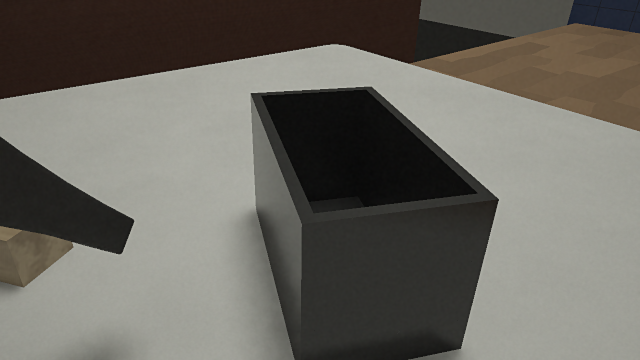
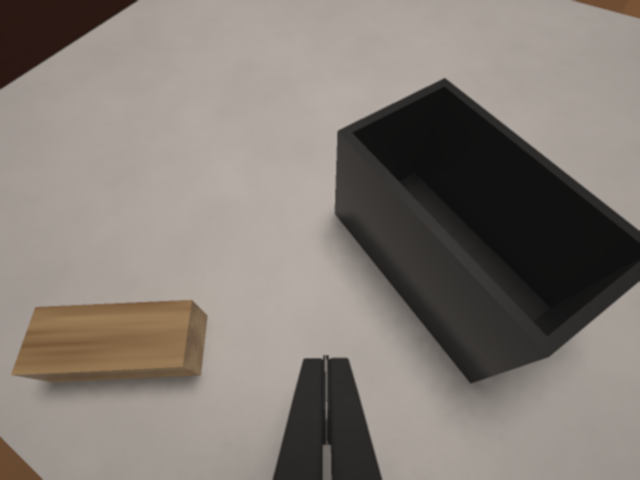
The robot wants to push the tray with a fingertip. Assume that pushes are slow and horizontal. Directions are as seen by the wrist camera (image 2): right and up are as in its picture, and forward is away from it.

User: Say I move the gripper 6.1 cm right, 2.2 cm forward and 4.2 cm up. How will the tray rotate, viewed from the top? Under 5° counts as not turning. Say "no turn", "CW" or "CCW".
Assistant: CCW
